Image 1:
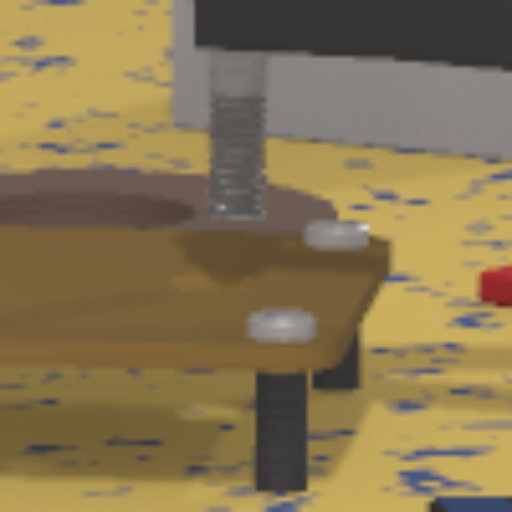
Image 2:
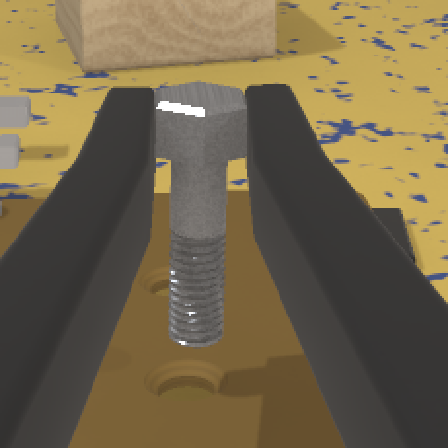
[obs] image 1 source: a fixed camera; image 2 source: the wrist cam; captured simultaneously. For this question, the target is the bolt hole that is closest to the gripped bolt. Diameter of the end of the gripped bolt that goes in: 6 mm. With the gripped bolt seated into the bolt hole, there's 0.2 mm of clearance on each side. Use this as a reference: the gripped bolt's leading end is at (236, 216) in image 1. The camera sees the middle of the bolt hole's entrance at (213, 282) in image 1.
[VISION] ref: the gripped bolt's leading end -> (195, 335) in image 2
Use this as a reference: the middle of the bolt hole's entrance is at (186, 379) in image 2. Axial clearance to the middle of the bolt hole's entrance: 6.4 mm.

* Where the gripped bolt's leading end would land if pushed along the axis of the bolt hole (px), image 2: (196, 389)
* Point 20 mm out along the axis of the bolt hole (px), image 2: (182, 208)
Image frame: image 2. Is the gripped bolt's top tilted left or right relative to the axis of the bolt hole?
Right
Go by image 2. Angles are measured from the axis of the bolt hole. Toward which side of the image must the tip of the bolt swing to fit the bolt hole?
Right
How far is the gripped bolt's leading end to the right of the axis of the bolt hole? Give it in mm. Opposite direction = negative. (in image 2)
1.1
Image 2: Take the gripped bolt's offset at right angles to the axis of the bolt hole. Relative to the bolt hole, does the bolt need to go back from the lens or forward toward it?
Back from the lens, 2.1 mm.
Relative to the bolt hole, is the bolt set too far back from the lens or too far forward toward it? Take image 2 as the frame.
Too far forward toward the lens, 2.1 mm.
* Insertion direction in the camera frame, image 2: [0.01, 0.97, 0.24]
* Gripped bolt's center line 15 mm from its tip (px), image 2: (198, 203)
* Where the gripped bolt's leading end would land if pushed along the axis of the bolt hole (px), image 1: (236, 280)
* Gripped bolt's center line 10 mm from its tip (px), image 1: (237, 115)
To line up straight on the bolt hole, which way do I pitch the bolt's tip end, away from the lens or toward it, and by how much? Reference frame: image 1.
Away from the lens, 2°
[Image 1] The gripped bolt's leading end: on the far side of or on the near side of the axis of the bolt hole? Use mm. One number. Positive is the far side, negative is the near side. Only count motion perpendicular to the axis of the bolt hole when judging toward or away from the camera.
0.8
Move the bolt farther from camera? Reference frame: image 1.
No
